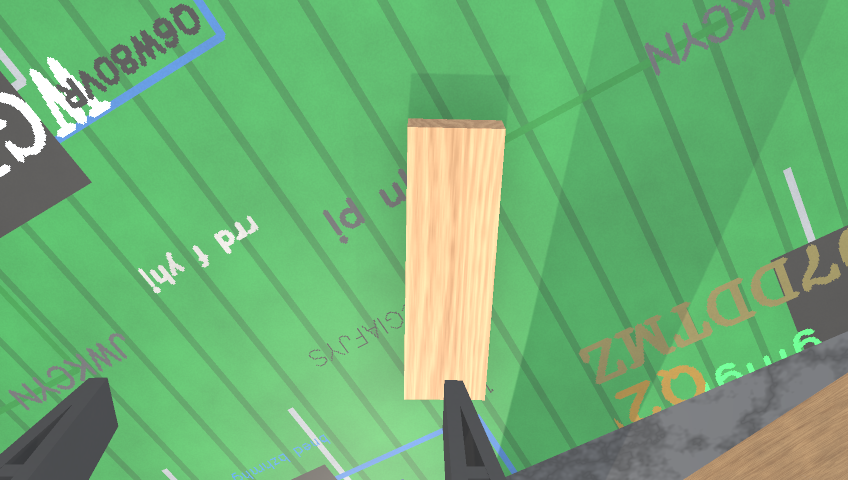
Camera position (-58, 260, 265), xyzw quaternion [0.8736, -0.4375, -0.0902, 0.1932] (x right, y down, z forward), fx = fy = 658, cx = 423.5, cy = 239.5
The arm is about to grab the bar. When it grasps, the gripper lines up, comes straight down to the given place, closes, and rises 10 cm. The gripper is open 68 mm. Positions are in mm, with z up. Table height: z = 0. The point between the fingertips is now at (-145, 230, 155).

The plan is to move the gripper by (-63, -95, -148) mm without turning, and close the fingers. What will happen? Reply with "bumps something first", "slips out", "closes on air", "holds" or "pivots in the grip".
holds

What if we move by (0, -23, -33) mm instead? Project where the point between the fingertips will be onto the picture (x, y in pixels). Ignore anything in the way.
(377, 362)

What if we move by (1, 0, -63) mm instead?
(322, 262)

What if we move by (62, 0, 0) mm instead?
(466, 173)

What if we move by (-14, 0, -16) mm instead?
(260, 397)
